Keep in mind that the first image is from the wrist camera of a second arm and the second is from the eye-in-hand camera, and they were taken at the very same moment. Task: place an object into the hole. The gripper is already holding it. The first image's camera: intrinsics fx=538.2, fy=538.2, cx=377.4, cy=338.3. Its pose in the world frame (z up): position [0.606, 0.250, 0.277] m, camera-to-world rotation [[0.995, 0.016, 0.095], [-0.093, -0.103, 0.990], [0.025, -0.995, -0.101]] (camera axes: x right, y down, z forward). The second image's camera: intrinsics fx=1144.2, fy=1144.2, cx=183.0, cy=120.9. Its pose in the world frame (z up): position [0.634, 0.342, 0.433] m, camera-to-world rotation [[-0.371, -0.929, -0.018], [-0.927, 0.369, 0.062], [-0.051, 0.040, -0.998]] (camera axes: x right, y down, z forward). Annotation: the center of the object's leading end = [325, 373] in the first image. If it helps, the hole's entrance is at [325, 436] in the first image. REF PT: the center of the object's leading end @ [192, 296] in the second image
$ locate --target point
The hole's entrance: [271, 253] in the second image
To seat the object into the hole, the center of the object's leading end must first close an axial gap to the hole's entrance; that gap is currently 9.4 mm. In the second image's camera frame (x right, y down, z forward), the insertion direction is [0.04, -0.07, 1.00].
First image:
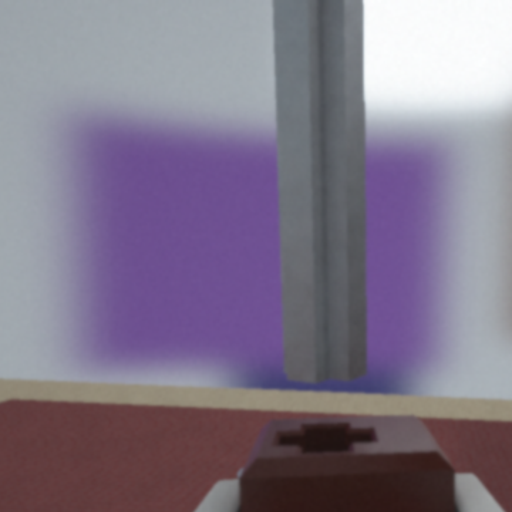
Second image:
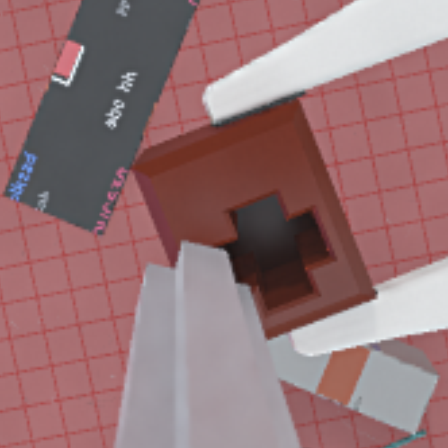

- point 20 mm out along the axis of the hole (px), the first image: [323, 328]
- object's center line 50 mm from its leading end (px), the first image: [320, 121]
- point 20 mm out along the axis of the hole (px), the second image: [277, 279]
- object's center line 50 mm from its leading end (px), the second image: [199, 389]
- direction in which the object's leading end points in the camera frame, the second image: [-0.01, -0.05, 1.00]
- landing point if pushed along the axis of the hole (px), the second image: [194, 283]
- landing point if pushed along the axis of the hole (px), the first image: [326, 418]

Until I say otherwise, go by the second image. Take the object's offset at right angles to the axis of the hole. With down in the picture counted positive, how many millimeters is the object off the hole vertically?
4.9 mm

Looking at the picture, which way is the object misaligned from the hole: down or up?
Down

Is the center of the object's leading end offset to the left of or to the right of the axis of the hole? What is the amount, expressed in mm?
left, 12.6 mm

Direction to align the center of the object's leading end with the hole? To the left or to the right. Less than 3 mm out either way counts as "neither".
right

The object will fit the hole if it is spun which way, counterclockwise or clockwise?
counterclockwise

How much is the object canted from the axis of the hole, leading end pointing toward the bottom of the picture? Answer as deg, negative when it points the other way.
1

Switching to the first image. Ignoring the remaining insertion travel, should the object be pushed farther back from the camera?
No.

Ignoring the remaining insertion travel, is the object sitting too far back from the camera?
Yes.

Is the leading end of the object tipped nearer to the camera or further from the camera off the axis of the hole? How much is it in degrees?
further, 3 degrees

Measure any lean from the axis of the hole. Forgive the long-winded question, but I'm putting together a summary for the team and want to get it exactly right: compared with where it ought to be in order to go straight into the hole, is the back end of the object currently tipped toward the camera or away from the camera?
Toward
